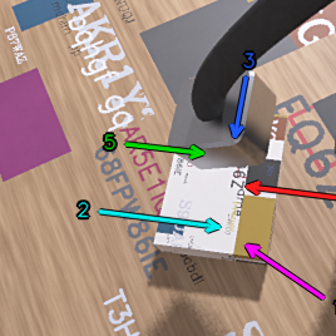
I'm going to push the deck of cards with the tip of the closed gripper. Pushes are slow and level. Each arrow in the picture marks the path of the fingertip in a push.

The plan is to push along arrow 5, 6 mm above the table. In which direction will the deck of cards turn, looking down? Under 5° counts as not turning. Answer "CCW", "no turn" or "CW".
CW
